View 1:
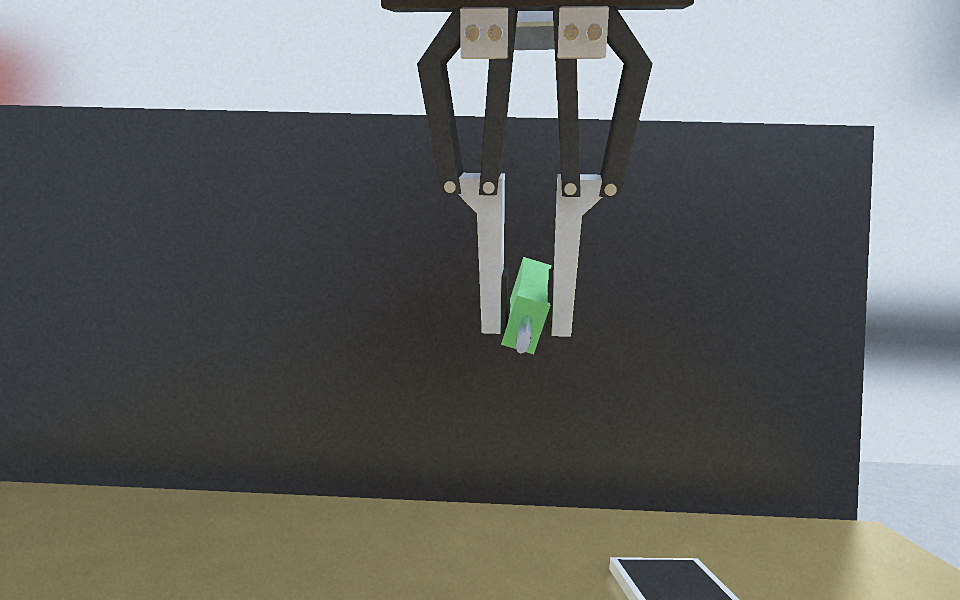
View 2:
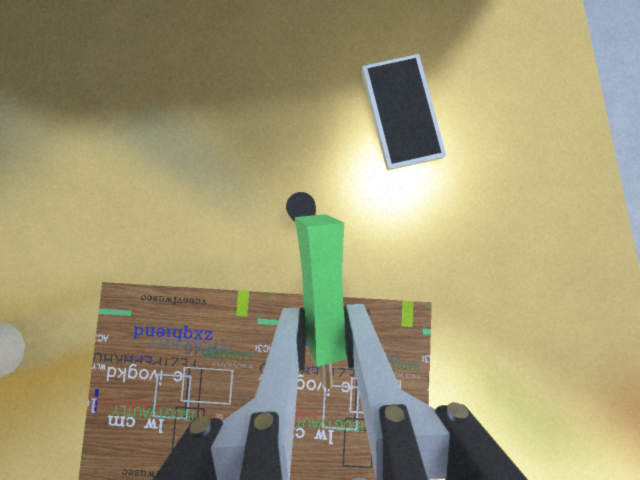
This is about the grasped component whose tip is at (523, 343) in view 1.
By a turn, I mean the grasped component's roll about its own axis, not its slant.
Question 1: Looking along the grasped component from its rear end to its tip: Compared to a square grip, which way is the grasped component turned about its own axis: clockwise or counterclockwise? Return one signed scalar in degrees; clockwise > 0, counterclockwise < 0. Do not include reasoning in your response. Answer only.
-16
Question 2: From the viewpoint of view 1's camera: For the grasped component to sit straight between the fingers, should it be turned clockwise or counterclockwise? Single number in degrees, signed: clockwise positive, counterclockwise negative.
-16
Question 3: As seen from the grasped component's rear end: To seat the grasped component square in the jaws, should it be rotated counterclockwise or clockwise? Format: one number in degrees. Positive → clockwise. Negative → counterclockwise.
16
